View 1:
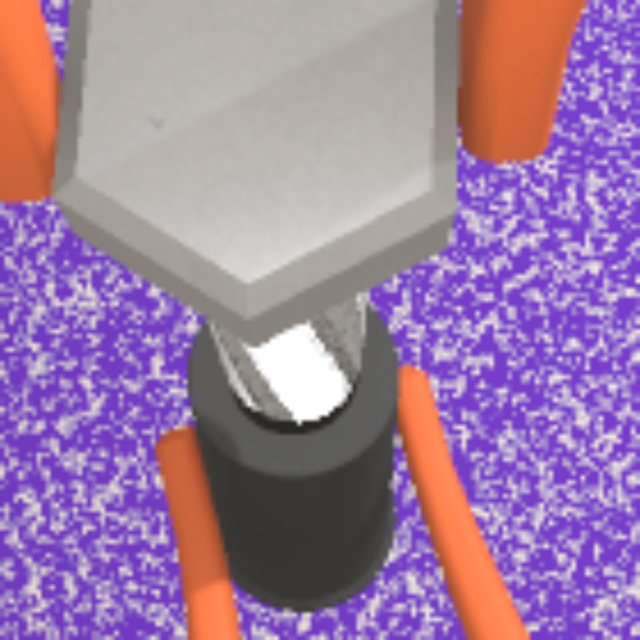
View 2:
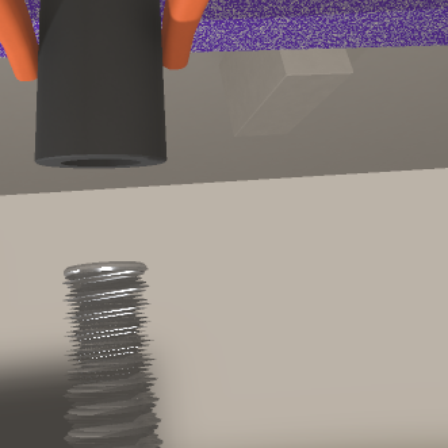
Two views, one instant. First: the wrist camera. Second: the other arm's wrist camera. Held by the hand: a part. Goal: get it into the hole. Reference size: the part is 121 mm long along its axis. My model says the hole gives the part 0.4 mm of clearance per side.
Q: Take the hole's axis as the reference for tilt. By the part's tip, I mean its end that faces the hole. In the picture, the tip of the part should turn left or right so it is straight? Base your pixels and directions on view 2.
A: right
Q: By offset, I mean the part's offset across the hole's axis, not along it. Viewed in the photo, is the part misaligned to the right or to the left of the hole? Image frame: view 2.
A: Right
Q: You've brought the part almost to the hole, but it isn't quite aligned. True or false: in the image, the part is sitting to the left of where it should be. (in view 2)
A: False
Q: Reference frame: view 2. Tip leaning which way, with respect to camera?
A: Away from the camera.
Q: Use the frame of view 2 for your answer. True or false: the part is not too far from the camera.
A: True
